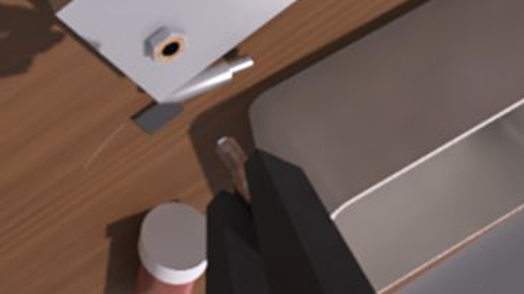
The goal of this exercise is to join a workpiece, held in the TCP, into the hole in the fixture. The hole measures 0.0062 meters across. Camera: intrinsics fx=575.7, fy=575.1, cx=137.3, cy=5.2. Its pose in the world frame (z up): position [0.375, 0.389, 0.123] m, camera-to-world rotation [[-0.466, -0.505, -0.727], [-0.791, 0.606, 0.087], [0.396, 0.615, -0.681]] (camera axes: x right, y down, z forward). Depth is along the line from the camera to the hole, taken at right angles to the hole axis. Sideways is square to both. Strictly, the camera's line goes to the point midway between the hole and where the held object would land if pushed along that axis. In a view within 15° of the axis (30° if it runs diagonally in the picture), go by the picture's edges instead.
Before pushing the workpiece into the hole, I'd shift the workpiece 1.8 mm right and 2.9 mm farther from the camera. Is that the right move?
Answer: Not yet. That move goes the wrong way. Tilt the workpiece's tail end 3° left and 3° closer to the camera, pivoting on its tip. Shift the workpiece 1.8 mm right and 2.9 mm closer to the camera. Then guide it straight in.
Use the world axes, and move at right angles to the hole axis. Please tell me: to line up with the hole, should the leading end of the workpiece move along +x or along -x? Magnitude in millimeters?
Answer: +x, 2.7 mm
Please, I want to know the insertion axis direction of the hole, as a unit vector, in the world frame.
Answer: [0.00, 0.00, -1.00]
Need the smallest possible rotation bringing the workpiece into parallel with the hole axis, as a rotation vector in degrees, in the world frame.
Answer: [-3, 4, 0]
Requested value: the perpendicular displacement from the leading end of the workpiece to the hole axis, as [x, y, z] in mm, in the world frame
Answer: [2.7, -2.1, 0.0]
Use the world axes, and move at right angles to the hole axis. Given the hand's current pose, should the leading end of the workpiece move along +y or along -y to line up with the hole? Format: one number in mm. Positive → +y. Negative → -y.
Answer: -2.1
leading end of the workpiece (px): [223, 142]
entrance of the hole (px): [170, 49]
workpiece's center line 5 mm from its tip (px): [233, 157]
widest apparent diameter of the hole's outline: 21 px
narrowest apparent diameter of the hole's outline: 13 px
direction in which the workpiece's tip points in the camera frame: [-0.46, -0.62, 0.64]
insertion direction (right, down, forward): [-0.40, -0.62, 0.68]
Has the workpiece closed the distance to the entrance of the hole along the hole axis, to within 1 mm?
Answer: no
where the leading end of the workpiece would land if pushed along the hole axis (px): [168, 57]
